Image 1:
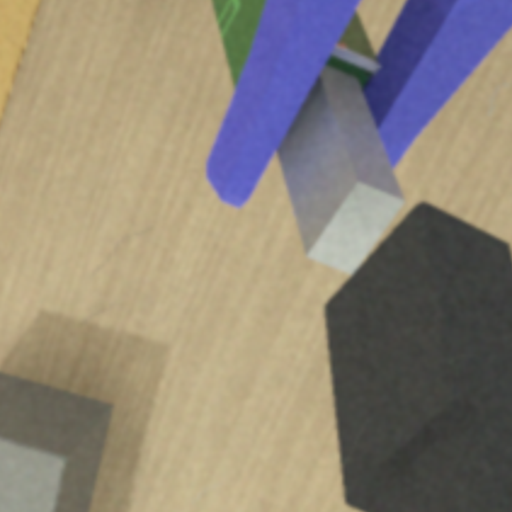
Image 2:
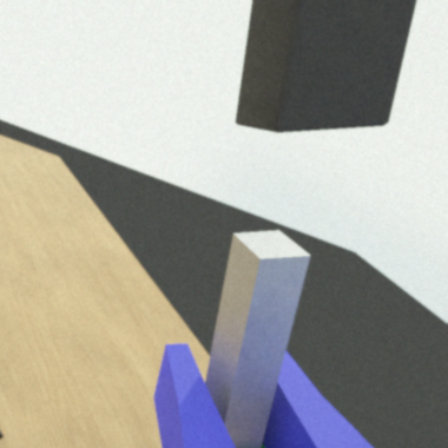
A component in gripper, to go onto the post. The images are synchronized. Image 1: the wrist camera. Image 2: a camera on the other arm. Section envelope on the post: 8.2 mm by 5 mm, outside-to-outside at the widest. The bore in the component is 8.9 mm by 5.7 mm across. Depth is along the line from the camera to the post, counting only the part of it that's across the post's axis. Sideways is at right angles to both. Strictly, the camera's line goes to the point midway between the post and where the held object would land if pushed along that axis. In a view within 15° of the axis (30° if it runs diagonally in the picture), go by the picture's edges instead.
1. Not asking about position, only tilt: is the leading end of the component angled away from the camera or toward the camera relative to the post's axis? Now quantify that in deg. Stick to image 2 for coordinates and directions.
toward, 7°
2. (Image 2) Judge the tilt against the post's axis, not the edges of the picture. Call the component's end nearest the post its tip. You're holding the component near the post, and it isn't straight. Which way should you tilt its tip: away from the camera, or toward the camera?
away
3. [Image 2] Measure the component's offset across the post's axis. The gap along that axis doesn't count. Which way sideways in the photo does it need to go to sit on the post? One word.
left
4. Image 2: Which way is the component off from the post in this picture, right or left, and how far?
Right, 0.7 mm
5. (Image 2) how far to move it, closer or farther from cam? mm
farther, 3.5 mm
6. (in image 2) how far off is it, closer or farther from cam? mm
closer, 3.5 mm
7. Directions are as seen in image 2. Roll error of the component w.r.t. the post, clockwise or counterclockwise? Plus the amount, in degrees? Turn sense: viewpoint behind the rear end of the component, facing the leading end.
clockwise, 3°
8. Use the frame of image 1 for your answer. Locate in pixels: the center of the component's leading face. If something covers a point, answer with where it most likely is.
(413,276)
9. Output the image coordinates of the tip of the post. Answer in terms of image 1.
(355,229)
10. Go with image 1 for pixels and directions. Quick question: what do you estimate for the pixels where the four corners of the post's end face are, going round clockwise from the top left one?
(358,181), (405,201), (352,274), (306,256)
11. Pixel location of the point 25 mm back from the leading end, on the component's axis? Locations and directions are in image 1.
(448,483)
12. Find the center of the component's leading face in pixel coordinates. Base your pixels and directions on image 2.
(304,125)
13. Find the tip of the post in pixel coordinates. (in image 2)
(270,244)
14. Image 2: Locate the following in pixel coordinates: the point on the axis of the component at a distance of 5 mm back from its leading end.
(315,67)
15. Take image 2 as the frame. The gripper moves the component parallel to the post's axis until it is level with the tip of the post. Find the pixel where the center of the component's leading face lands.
(274,255)
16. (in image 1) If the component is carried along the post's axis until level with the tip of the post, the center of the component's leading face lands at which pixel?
(385,200)
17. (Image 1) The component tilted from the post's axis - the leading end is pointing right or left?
right
